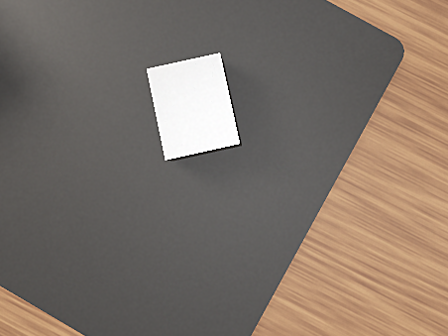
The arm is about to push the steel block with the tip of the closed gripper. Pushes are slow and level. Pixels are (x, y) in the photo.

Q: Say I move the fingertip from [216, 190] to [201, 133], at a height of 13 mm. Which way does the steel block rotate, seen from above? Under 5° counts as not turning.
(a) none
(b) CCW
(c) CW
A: a
